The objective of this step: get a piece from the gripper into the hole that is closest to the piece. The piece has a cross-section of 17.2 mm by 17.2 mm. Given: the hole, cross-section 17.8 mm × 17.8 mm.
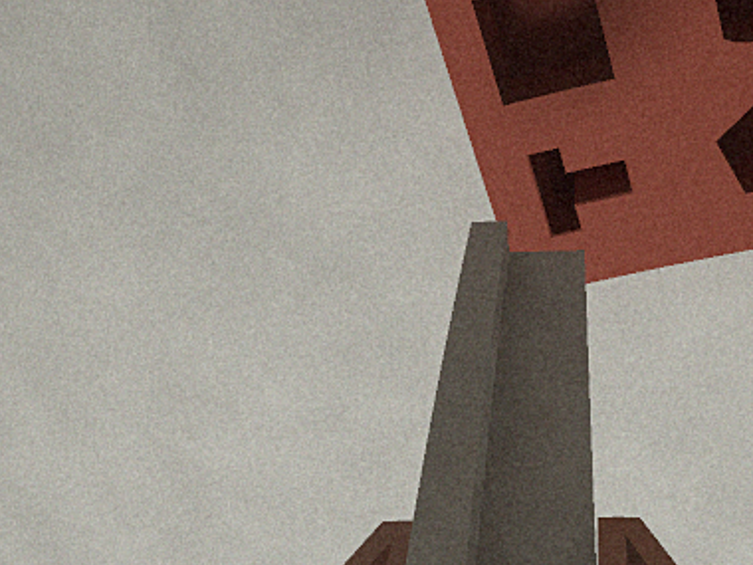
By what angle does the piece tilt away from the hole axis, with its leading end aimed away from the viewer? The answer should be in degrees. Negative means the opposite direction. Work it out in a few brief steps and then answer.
Leading end at [530, 268]
50 mm back along its center line: [515, 479]
If it were straight, that would be at [509, 462]
The difference has a component of 17.3 px away from the viewer
At about 7.02 px/mm, that's 17.3 / 7.02 = 2.5 mm
Its tail end leans asin(2.5 / 50) = 3° that way, so its leading end points toward the viewer
=> -3

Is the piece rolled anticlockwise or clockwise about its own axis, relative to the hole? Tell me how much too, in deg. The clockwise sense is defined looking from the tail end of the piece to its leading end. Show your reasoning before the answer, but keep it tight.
Across its leading end, its midline runs from [475, 270] to [584, 267]
Matched to the hole, that would run from [478, 281] to [583, 256]
So it's rolled about 13° clockwise
=> 13° clockwise

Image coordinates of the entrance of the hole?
[584, 186]

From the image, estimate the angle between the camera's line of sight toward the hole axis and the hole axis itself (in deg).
20

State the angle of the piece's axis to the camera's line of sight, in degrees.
28

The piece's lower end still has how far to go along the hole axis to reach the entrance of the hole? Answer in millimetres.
38.7 mm

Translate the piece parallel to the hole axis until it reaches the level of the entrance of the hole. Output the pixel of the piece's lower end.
[540, 186]
